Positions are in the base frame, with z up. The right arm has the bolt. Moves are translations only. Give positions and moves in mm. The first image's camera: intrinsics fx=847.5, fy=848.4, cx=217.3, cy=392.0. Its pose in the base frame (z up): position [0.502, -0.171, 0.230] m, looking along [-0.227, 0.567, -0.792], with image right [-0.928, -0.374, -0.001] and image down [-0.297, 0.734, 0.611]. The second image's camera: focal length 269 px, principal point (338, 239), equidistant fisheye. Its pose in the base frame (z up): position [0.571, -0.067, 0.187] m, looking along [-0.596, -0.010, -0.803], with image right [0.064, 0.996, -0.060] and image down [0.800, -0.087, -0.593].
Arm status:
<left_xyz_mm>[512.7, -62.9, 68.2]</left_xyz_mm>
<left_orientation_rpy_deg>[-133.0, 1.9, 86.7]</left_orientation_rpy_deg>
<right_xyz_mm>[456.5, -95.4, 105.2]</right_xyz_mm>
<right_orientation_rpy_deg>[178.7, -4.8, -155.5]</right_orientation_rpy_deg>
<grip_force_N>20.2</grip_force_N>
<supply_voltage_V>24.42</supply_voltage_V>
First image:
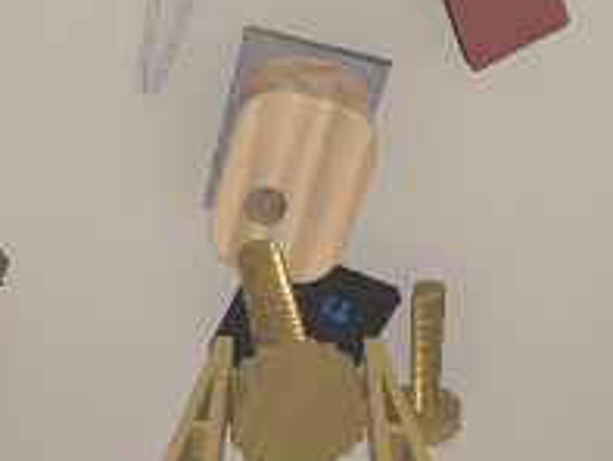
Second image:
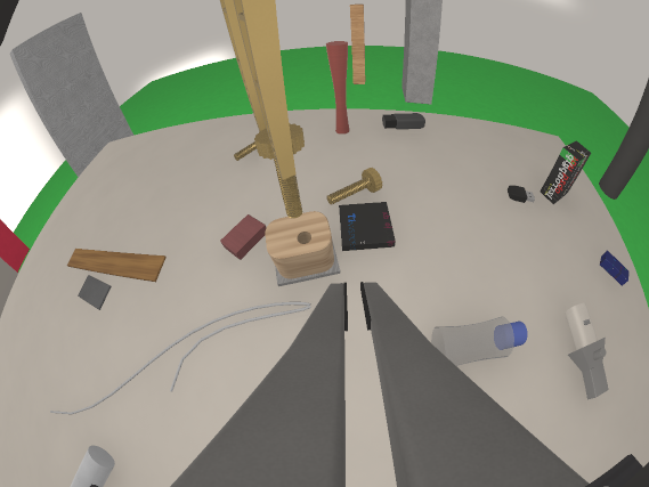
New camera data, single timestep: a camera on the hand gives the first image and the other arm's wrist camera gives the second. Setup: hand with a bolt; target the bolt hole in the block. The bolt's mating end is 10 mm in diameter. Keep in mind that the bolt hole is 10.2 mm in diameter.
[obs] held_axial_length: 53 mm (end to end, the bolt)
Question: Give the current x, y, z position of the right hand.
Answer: [456.5, -95.4, 105.2]

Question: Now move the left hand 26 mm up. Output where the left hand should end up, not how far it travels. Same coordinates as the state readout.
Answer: [512.7, -62.9, 94.2]

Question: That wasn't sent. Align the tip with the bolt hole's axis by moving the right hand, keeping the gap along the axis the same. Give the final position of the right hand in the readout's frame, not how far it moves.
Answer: [455.8, -94.0, 105.2]
